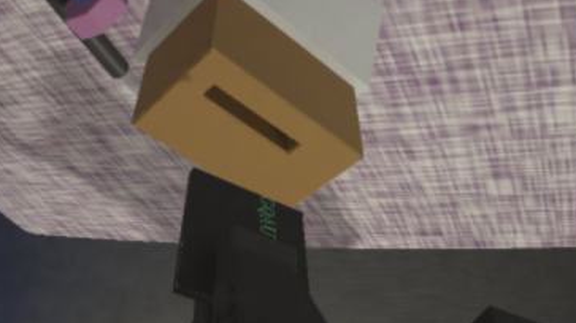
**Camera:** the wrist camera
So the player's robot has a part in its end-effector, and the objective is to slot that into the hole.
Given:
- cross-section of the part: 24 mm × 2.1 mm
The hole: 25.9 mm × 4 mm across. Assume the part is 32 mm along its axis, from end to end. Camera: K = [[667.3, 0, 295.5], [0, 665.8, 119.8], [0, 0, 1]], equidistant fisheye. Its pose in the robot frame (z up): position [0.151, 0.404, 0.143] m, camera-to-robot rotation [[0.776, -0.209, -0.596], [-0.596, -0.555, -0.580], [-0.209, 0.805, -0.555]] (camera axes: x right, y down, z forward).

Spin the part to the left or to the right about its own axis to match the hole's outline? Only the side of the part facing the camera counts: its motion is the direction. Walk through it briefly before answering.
Across its leading end, its midline runs from [191, 169] to [300, 215]
Matched to the hole, that would run from [199, 159] to [291, 224]
So it's rolled about 14° to the left
Answer: Right
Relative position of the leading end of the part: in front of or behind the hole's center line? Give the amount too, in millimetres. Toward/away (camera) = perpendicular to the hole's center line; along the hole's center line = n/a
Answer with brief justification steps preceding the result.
Leading end at [246, 193], hole at [252, 121]
Gap along the axis ≈ 25.7 mm
Pushed straight in, it lands at [250, 108]
Its miss has a component of 12.6 px toward the viewer
Scale that way ≈ 3.34 px/mm
Offset = 12.6 / 3.34 = 3.8 mm
Answer: In front, 3.8 mm
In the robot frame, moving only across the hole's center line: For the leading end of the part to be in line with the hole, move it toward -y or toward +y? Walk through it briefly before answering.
Move to the right ≈ 0.5 mm, along [0.72, -0.66, -0.21]
Move away from the viewer ≈ 3.8 mm, along [-0.61, -0.75, 0.25]
y: 0.5 × -0.66 + 3.8 × -0.75 = -3.2 mm
Answer: -y
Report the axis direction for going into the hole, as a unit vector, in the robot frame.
[-0.33, -0.06, -0.94]
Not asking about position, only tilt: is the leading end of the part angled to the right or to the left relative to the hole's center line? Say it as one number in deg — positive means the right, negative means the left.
-1
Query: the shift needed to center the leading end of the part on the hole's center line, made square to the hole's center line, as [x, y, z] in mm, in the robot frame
[-2.0, -3.2, 0.9]
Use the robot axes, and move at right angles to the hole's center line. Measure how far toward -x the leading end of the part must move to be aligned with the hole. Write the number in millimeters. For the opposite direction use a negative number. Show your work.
Move to the right ≈ 0.5 mm, along [0.72, -0.66, -0.21]
Move away from the viewer ≈ 3.8 mm, along [-0.61, -0.75, 0.25]
x: 0.5 × 0.72 + 3.8 × -0.61 = -2.0 mm
Answer: 2.0
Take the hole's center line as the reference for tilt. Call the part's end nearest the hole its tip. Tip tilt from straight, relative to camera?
10° away from the camera.
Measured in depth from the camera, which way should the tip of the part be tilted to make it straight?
Toward the camera
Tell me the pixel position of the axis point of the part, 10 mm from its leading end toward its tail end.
[246, 225]
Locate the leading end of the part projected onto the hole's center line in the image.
[248, 206]
